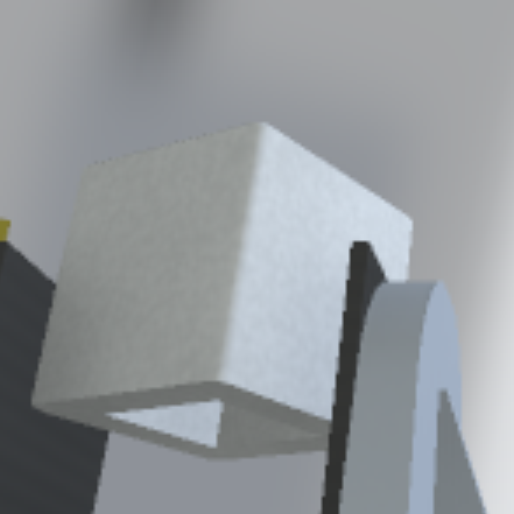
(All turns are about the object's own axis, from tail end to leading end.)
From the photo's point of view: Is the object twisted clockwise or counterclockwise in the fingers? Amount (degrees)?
counterclockwise, 26°

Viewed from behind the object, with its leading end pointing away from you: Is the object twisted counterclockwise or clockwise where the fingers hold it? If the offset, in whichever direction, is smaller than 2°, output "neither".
counterclockwise

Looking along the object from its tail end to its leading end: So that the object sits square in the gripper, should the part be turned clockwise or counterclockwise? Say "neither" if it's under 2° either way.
clockwise
